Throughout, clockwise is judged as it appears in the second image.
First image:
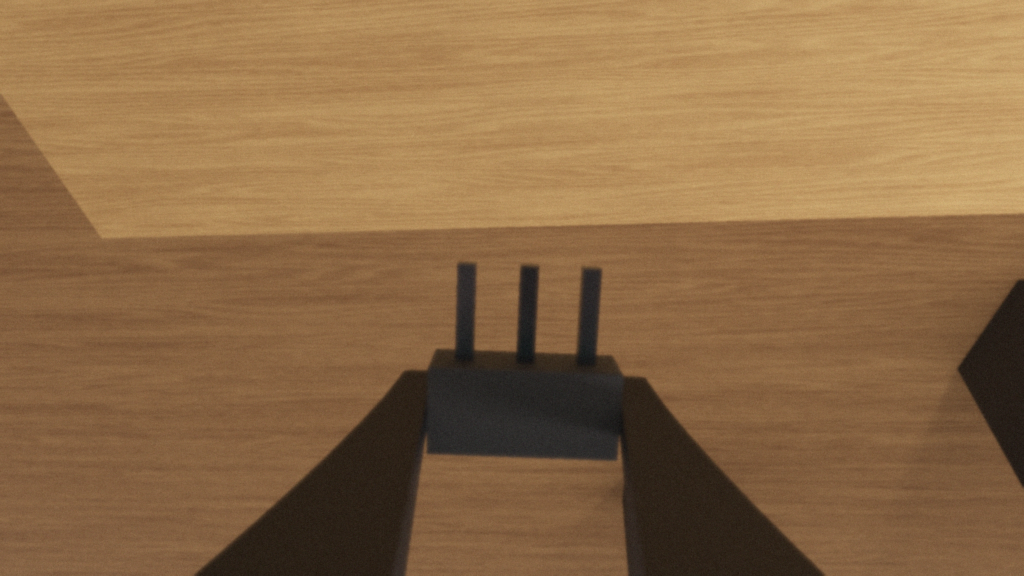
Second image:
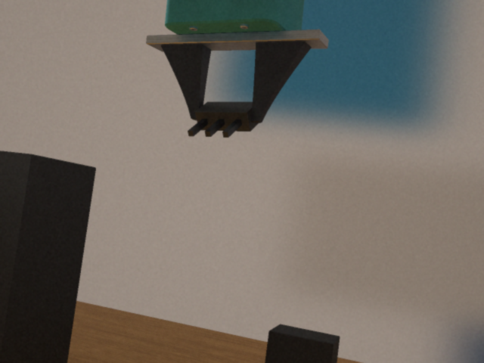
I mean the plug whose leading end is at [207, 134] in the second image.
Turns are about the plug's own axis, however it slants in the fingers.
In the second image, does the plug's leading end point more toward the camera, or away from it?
toward
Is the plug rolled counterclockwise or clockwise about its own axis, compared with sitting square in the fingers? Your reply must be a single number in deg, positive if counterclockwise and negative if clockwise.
2
